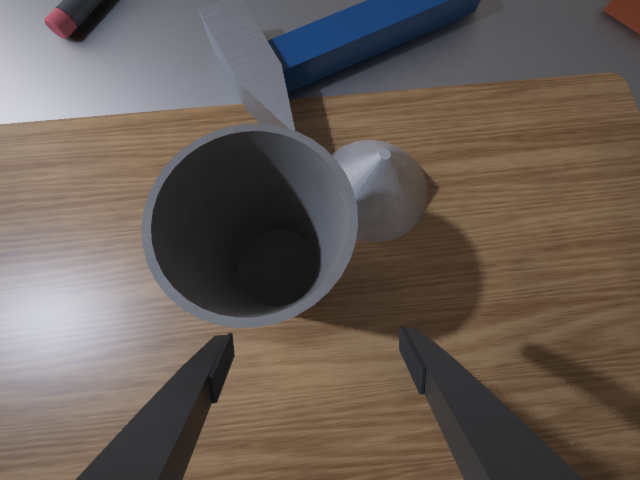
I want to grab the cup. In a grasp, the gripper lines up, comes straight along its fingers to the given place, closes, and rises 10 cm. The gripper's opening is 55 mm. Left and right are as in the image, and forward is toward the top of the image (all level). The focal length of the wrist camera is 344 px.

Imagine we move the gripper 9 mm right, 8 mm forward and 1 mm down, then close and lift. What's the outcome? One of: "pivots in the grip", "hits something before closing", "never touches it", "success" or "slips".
never touches it

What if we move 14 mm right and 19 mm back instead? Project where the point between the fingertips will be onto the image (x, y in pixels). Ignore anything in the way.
(359, 402)

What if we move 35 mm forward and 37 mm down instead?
(316, 261)

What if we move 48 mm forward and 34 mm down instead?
(317, 232)

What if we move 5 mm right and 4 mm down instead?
(330, 340)

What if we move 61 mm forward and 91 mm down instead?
(316, 240)

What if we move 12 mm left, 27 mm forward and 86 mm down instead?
(296, 292)

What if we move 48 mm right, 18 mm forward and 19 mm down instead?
(437, 293)
